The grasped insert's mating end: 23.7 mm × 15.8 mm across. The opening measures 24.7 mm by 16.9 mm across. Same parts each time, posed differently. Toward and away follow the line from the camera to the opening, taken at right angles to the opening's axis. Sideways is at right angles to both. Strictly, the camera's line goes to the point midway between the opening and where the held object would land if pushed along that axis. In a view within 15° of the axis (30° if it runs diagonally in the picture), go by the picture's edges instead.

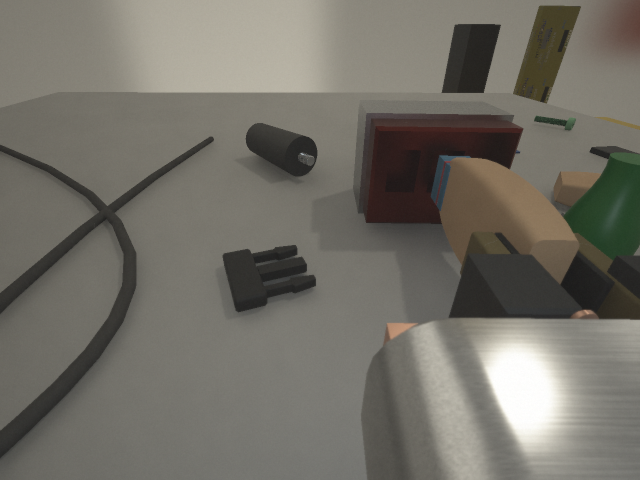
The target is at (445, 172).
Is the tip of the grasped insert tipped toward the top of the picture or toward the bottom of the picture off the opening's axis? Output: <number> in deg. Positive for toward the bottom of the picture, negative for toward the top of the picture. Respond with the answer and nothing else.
0.0
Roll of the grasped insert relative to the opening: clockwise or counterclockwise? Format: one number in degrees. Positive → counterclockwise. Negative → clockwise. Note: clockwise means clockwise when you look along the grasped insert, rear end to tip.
0.0
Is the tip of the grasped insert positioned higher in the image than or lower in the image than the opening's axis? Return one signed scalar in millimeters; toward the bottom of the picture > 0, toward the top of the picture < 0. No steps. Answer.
0
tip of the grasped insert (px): (448, 176)

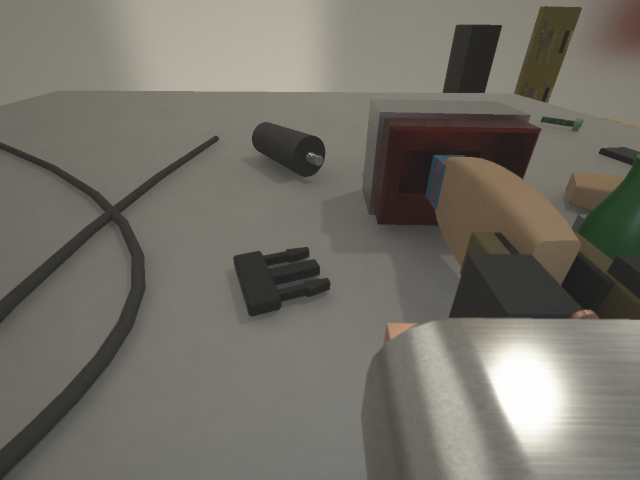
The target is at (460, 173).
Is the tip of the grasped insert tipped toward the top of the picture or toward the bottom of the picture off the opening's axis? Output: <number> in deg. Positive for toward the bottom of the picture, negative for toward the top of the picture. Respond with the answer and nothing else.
-0.5
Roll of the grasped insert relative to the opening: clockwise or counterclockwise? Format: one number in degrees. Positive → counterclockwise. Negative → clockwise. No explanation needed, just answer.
0.3
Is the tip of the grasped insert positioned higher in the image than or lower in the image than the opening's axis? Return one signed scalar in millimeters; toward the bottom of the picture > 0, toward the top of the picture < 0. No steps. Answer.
0
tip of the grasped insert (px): (442, 175)

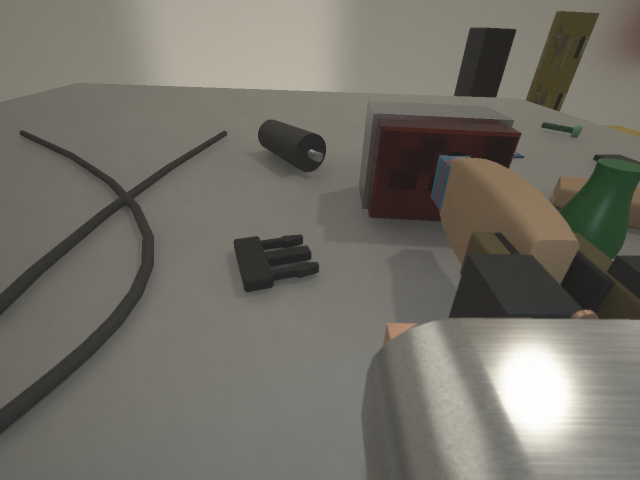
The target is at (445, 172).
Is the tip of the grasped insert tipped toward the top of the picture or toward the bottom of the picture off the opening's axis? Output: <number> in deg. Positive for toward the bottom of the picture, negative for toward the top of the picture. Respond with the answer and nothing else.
0.2
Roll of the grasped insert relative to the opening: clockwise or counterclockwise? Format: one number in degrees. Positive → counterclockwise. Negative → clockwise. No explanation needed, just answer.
1.5
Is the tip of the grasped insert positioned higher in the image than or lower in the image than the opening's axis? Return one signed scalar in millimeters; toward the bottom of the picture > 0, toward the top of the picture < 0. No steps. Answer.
-4
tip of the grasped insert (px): (448, 176)

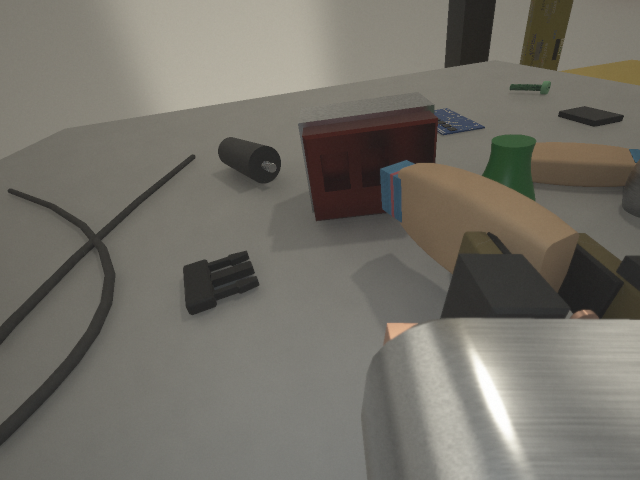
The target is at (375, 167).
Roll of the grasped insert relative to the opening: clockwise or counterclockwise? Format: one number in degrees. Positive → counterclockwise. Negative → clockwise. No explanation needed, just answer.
1.4
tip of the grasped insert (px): (393, 184)
